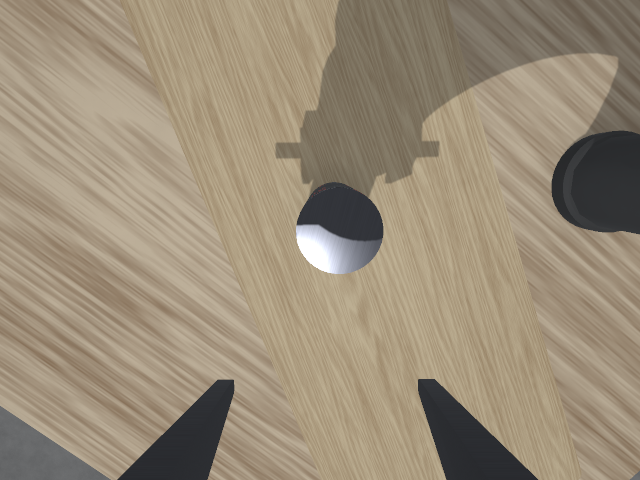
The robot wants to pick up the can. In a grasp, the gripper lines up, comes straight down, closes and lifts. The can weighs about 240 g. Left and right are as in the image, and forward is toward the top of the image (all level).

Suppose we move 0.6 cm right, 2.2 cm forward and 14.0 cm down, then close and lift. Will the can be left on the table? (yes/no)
no

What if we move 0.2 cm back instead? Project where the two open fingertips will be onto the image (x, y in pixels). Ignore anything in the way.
[234, 389] and [417, 388]
